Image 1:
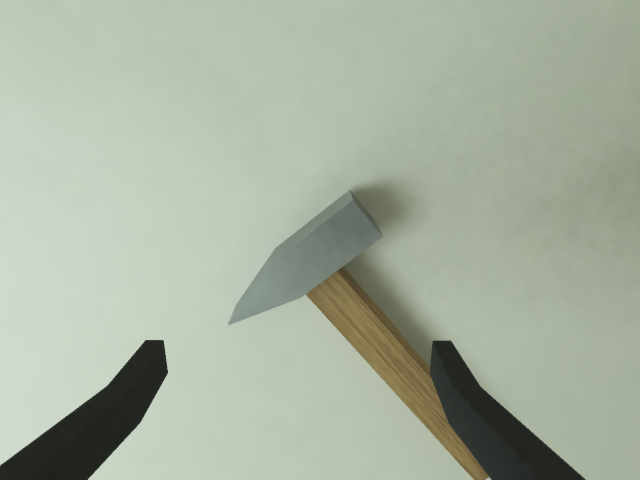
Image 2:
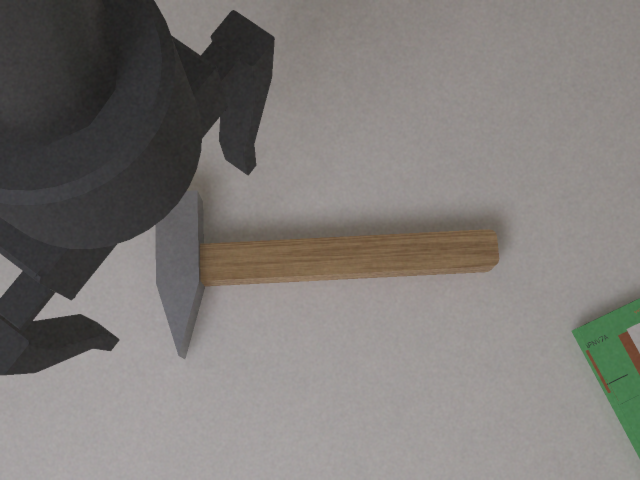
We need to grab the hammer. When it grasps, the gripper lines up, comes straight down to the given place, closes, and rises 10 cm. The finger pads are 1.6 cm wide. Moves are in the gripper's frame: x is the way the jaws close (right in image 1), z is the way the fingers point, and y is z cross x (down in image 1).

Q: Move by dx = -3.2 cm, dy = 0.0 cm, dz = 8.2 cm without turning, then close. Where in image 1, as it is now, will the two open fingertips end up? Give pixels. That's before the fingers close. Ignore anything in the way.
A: (159, 275) and (342, 275)

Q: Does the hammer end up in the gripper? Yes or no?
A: No

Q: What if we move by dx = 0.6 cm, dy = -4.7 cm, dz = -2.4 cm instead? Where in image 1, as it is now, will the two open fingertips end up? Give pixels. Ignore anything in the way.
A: (140, 271) and (480, 271)

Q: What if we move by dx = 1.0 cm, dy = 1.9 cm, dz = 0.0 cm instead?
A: (195, 397) and (451, 397)
